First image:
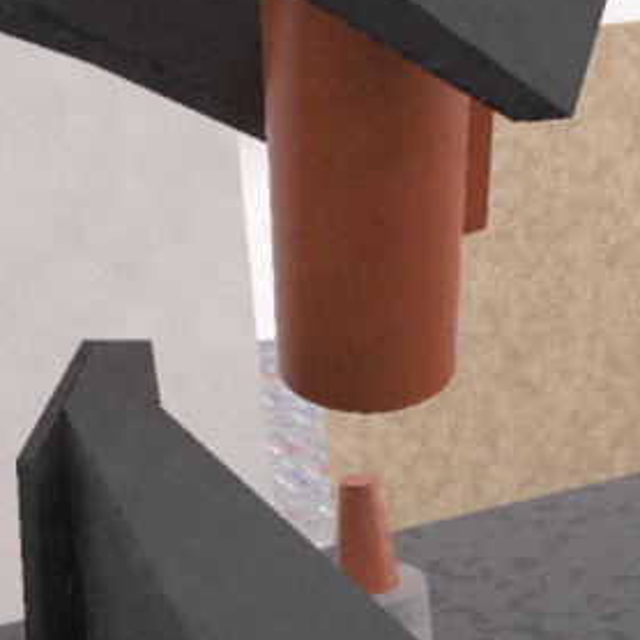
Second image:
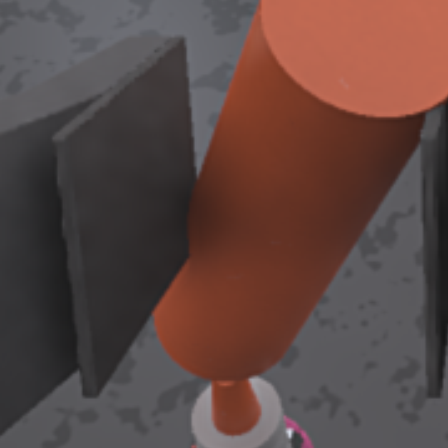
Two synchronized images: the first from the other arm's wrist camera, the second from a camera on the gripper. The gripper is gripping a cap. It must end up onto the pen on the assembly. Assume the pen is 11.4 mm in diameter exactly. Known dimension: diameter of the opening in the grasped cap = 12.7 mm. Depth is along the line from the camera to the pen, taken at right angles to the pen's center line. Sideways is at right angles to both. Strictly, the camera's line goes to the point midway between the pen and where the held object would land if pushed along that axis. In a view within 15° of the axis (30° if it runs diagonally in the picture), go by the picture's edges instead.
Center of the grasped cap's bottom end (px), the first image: (365, 363)
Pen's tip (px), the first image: (358, 479)
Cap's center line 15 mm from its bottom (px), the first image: (366, 202)
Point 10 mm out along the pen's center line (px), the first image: (349, 366)
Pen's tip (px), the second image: (227, 371)
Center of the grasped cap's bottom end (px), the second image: (227, 313)
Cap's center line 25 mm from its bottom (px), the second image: (278, 208)
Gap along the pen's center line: 10.2 mm
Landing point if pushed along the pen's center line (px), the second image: (237, 363)
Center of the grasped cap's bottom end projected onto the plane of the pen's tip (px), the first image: (374, 478)
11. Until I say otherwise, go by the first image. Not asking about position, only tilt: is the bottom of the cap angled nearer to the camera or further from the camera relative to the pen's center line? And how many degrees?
20° further
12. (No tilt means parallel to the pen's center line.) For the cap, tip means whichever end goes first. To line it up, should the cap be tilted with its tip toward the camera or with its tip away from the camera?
Tilt it 20° with its tip toward the camera.
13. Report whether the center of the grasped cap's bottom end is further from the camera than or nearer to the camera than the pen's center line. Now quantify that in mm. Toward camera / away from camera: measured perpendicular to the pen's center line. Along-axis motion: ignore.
0.1 mm nearer
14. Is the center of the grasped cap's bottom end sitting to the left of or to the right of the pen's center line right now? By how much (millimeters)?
1.4 mm right
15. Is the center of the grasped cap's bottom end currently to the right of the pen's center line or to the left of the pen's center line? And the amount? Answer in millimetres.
1.4 mm right
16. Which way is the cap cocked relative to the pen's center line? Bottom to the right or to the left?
Left
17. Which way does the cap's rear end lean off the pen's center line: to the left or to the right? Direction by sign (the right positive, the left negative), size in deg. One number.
4
